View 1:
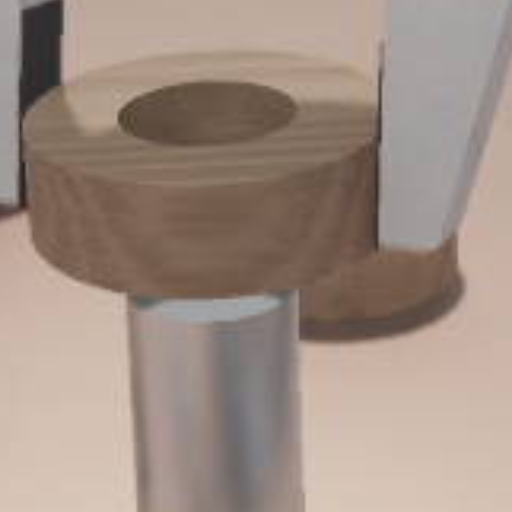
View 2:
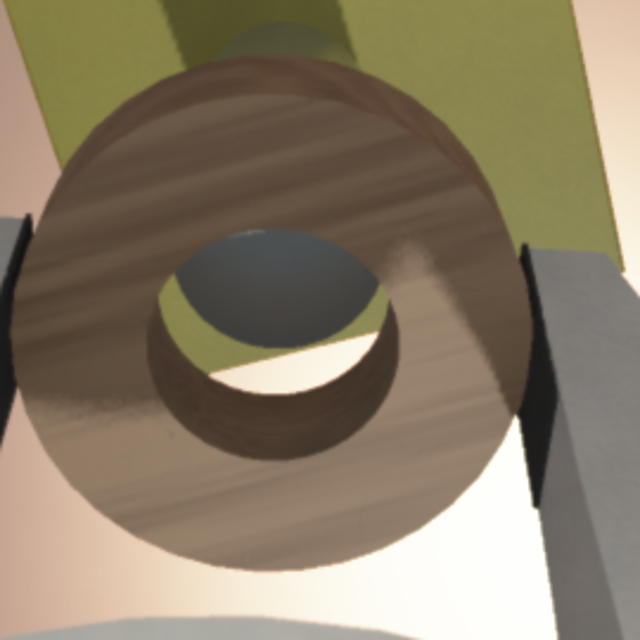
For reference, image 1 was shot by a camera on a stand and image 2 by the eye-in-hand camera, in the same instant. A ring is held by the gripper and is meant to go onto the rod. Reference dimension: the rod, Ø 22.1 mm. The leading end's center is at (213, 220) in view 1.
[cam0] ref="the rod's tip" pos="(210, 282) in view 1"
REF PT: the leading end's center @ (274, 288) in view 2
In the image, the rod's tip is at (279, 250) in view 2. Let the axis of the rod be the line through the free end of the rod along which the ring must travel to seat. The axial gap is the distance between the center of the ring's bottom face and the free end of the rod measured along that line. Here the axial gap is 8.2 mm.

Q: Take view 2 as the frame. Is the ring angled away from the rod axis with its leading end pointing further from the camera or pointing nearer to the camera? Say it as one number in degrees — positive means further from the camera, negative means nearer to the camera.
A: 0
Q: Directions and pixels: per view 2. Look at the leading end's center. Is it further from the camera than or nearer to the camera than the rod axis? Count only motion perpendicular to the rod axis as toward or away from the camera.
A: further
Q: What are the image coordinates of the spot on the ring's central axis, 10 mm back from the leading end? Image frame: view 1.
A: (209, 146)
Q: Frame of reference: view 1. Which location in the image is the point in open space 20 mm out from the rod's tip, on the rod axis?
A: (204, 136)
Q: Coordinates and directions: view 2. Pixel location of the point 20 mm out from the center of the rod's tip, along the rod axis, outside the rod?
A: (276, 326)
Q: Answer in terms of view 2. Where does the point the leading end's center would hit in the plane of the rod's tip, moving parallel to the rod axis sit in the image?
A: (275, 259)
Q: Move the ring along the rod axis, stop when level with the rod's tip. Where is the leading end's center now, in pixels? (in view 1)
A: (215, 279)
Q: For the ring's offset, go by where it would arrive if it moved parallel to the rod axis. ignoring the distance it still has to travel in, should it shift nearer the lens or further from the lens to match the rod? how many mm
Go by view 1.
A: nearer the lens, 1 mm
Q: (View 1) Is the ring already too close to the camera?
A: No
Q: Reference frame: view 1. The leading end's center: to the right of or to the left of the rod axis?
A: right
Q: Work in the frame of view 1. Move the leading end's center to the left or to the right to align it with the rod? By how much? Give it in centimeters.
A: left, 0.1 cm
